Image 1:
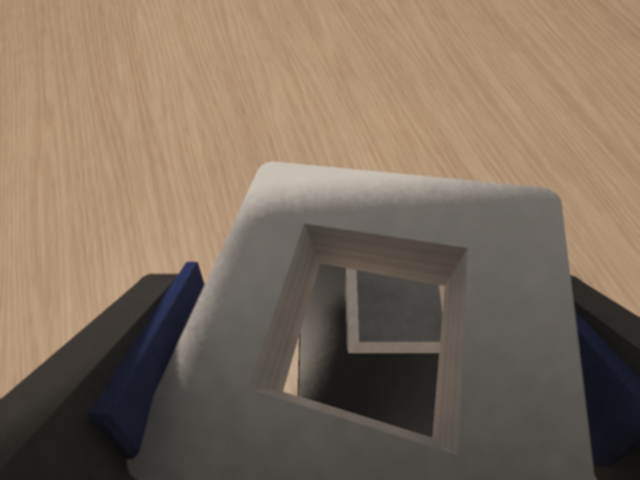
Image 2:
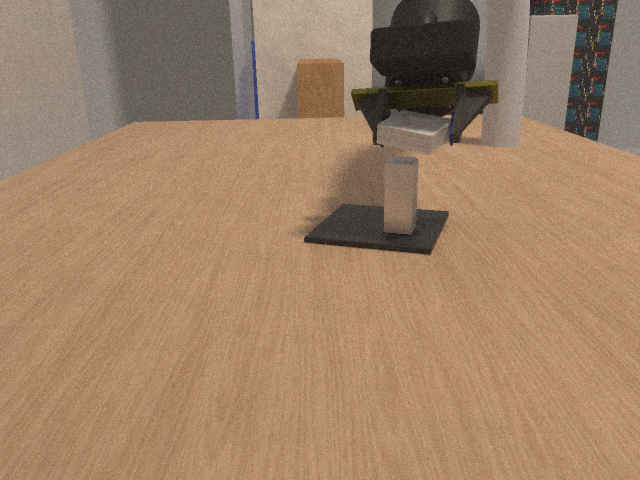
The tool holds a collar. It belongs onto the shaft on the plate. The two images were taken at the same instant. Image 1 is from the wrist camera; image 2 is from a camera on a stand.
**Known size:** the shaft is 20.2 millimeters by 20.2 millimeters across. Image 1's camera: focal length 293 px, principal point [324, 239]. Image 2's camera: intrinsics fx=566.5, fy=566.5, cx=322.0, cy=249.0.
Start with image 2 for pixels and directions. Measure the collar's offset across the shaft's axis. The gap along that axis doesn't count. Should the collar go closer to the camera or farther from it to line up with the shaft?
Closer
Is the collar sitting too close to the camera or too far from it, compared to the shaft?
Too far
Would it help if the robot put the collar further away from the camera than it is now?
No
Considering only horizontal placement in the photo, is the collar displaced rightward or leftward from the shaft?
It's displaced rightward.
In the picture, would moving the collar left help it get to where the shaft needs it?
Yes
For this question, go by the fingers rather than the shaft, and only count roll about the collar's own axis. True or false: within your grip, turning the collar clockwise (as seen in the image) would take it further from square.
True
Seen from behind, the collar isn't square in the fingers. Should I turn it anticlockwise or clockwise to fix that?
anticlockwise
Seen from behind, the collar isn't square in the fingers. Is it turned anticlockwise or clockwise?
clockwise
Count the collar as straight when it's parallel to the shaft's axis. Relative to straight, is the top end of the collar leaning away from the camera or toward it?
It leans 10 degrees toward the camera.
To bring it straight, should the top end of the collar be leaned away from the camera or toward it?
Lean it 10 degrees away from the camera.
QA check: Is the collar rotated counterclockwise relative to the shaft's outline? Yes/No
No
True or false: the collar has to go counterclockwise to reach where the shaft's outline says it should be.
True.
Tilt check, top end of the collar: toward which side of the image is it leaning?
Right
